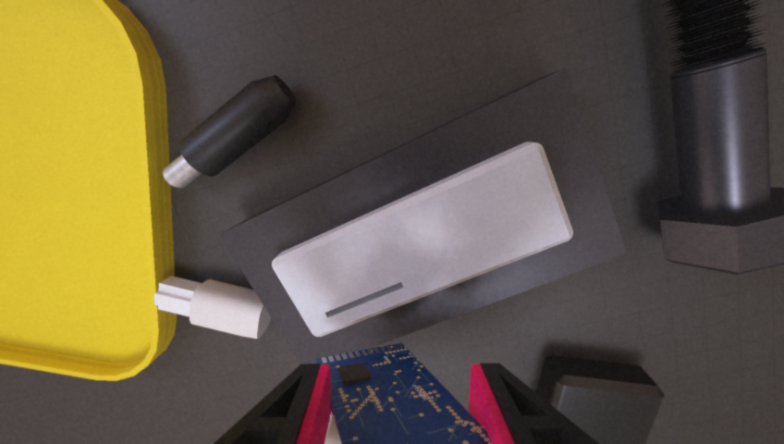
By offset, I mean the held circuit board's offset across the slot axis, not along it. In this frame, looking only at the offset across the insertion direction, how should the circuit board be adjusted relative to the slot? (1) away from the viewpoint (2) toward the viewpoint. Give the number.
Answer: 2

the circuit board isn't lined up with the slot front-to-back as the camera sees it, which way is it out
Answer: back, away from the camera

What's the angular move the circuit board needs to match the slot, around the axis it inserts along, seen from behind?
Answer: 25.6 degrees counterclockwise

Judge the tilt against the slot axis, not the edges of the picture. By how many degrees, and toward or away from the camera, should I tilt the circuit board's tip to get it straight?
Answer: 18.9 degrees, toward the camera.

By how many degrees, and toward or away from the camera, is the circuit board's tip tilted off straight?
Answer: 18.9 degrees, away from the camera.

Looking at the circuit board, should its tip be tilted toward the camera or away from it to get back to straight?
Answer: toward

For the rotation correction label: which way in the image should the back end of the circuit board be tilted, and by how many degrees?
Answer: Left, 20.2°

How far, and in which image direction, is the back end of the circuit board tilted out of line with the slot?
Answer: 20.2° to the right

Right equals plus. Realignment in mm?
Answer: -3 mm

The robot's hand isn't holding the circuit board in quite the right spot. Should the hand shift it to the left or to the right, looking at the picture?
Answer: It should shift it to the left.
